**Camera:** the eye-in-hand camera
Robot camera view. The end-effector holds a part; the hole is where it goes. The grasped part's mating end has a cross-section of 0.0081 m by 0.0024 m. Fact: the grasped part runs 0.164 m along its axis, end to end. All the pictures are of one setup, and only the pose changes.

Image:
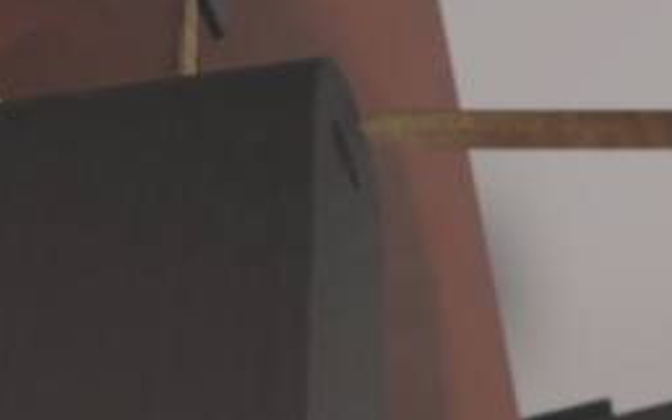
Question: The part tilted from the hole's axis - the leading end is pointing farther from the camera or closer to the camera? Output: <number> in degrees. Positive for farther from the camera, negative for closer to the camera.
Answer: 7.6

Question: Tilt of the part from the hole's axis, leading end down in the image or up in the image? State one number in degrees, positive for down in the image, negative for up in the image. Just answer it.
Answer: -8.3

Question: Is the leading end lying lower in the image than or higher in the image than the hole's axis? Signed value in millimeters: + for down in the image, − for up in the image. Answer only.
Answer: -2.2

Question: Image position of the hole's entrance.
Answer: (344, 153)

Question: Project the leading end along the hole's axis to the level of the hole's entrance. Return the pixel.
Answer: (344, 133)

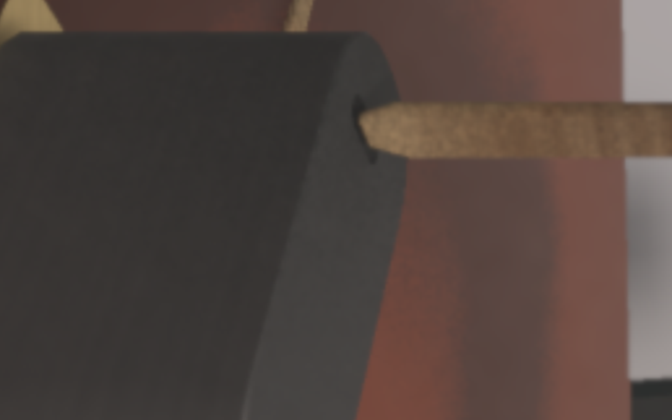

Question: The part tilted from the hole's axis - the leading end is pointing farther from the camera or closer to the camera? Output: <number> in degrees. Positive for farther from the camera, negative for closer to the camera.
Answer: 0.0

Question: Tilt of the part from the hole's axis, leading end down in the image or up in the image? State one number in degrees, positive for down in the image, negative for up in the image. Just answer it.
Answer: 0.0

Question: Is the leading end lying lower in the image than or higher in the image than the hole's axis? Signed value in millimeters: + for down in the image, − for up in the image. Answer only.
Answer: 0.0

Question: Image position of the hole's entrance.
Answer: (365, 129)

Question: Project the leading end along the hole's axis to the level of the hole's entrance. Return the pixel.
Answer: (365, 129)

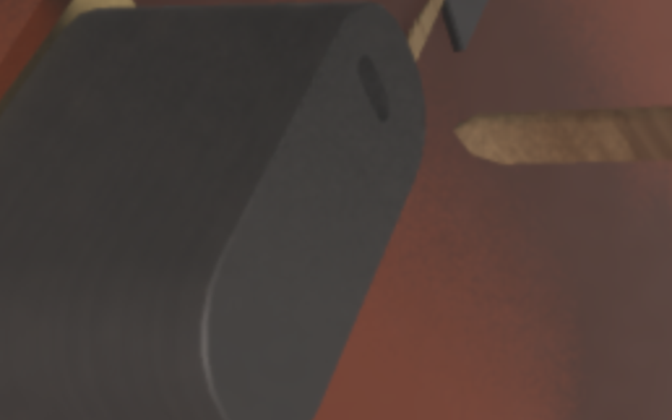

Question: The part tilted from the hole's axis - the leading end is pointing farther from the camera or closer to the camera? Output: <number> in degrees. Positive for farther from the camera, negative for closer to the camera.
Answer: 18.9

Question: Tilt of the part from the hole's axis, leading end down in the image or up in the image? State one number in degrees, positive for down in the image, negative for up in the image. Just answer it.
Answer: 1.4

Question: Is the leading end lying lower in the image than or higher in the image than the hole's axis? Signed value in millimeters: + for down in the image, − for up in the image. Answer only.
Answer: 6.4

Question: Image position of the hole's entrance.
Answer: (374, 88)

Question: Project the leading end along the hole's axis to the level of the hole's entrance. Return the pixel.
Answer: (397, 140)

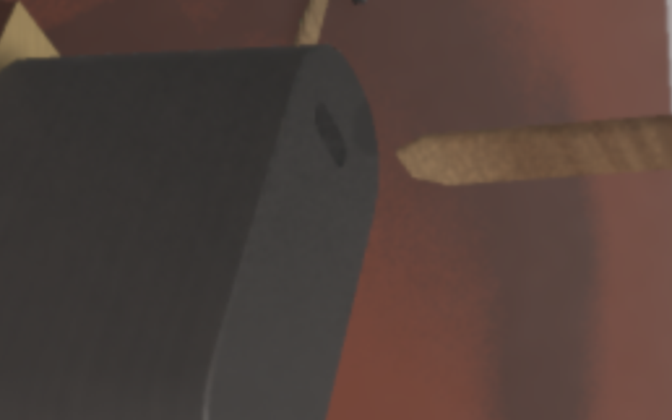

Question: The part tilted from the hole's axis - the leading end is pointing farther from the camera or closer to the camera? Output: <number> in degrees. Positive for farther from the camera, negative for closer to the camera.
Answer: 10.1

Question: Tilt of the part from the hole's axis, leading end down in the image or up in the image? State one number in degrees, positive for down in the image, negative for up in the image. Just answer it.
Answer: 1.9

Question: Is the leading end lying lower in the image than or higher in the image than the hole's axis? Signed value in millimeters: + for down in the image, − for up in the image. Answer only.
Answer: 3.6

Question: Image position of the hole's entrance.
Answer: (330, 134)

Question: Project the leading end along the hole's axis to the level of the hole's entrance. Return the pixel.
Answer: (331, 165)
